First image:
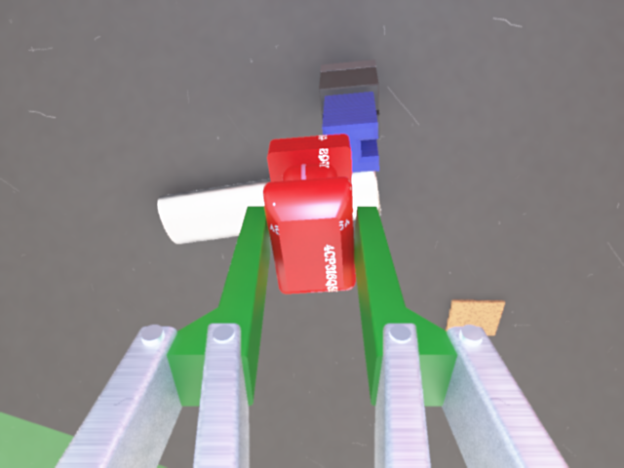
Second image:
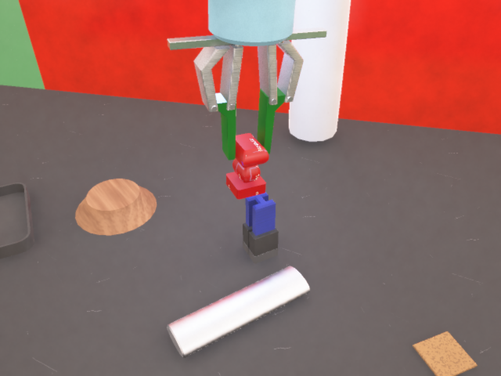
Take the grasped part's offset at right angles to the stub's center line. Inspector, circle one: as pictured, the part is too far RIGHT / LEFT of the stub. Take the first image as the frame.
Left

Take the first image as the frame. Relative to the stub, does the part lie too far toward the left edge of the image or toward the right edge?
It lies too far toward the left edge.

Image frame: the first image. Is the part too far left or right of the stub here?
left

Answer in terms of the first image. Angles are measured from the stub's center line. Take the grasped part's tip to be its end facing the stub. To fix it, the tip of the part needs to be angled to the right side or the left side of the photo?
It needs to be angled to the right side.

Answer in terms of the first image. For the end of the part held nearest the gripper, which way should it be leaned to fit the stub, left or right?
left

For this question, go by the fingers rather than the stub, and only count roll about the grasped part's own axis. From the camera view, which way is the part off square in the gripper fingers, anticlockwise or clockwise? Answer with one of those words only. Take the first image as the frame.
anticlockwise

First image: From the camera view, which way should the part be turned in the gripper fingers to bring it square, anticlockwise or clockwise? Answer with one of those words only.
clockwise

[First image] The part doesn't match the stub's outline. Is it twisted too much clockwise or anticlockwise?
clockwise

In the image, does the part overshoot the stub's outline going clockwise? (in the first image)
Yes.
